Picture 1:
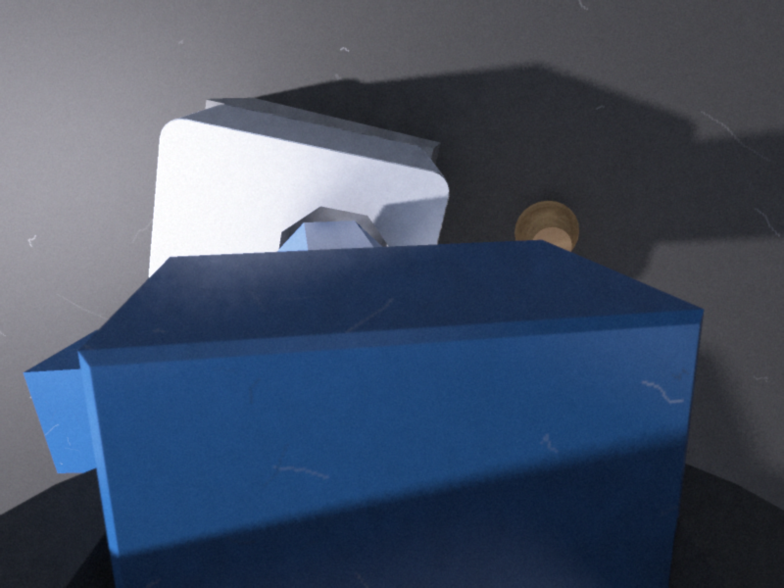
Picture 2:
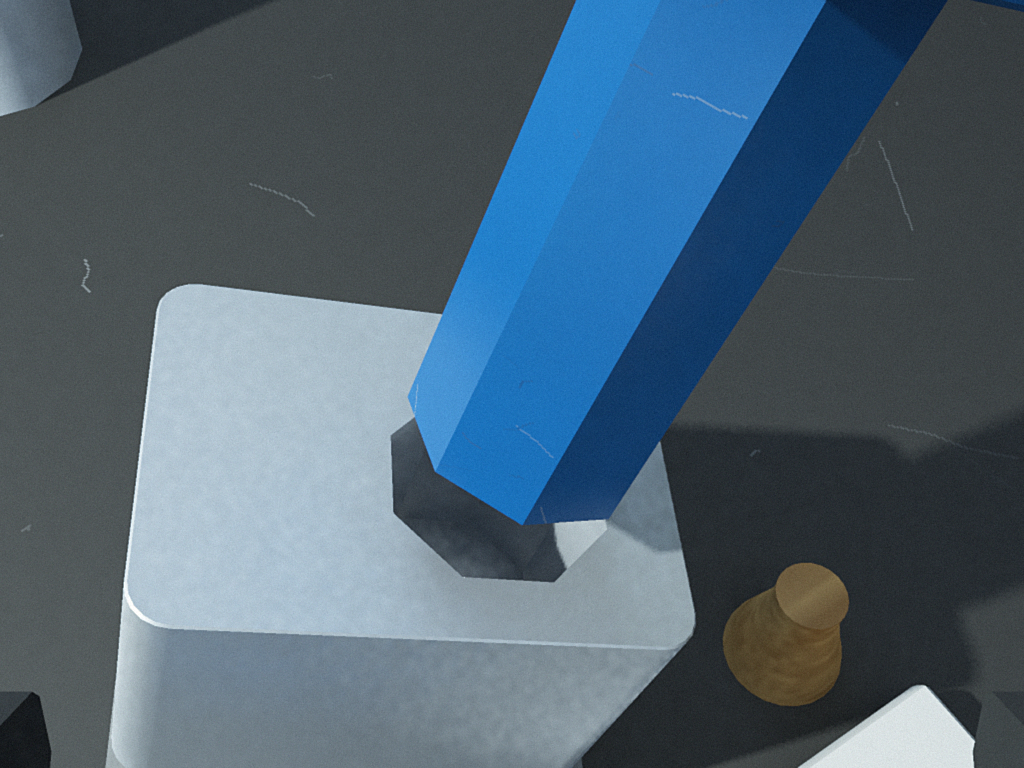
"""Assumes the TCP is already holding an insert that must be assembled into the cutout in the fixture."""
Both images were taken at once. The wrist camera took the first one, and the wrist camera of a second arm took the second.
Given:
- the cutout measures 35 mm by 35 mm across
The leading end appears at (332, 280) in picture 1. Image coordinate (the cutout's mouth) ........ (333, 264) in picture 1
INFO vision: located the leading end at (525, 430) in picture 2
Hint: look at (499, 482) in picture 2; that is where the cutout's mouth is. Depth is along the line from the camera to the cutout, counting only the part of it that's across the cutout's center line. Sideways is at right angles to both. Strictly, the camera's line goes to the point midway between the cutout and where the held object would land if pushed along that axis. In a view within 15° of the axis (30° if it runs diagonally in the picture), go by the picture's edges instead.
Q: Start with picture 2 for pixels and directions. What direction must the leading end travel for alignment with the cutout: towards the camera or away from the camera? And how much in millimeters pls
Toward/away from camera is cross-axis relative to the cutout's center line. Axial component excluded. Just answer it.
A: 0 mm

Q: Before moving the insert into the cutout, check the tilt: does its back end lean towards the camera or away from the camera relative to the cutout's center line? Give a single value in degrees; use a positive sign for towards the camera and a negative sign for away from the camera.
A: -9

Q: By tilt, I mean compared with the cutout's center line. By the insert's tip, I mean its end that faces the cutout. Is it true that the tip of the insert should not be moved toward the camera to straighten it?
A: Yes

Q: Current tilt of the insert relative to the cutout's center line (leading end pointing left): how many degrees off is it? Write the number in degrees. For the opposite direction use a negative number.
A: +1

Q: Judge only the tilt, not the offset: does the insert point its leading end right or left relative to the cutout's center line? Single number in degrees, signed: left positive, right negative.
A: +1

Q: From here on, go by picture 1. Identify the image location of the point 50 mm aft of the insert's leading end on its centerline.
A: (347, 335)

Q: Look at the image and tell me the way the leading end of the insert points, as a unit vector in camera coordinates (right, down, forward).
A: [-0.17, -0.25, 0.95]

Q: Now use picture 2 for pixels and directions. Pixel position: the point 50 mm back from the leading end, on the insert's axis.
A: (668, 164)

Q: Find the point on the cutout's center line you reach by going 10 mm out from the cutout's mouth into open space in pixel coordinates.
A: (517, 447)

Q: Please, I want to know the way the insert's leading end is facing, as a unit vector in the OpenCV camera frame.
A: [-0.35, 0.68, 0.64]

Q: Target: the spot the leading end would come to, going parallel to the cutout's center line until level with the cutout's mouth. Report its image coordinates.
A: (498, 482)

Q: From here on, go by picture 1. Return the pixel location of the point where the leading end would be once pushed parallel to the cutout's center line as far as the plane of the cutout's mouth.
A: (333, 264)
